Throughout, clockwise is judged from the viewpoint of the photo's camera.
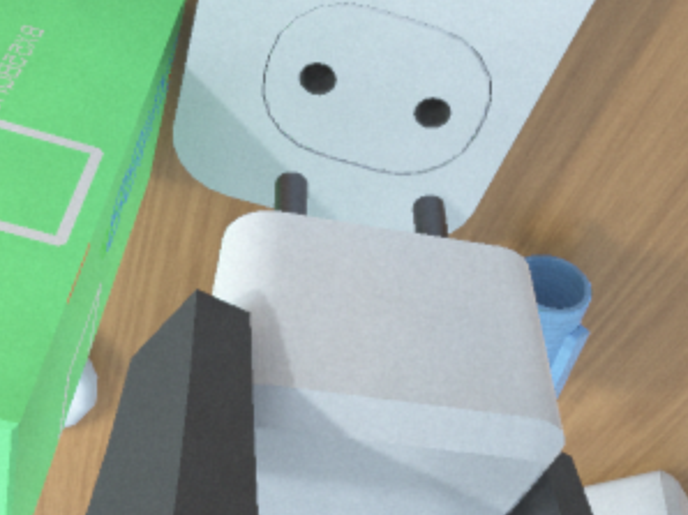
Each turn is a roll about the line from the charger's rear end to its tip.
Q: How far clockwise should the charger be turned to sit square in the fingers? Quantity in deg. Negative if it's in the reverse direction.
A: 23.7
